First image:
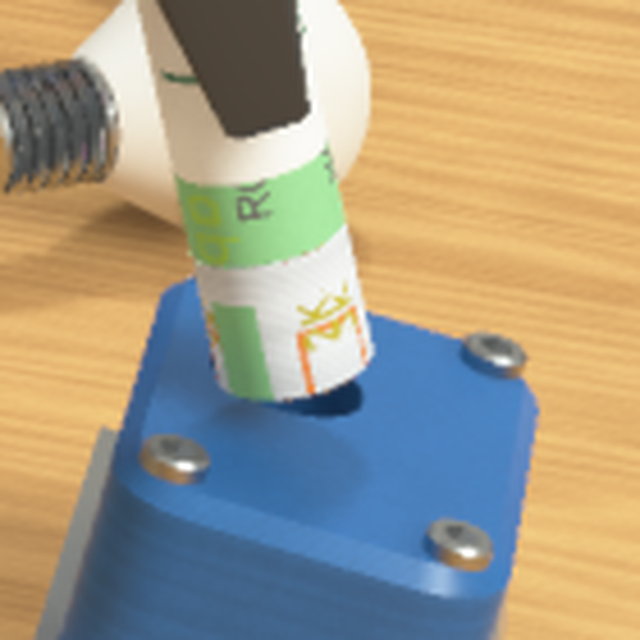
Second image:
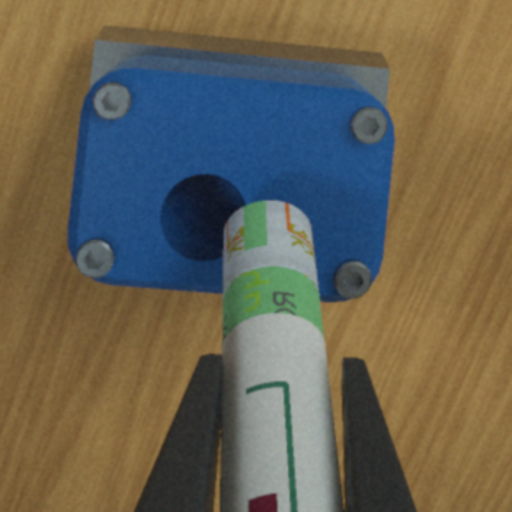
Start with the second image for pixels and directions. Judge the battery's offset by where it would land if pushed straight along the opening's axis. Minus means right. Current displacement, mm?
-11 mm

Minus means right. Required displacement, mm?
11 mm

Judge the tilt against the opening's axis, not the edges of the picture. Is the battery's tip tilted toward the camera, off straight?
Yes.

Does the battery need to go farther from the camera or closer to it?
Closer to the camera, by 1 mm.

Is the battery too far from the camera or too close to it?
Too far from the camera, by 1 mm.

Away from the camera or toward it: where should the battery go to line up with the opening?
Toward it
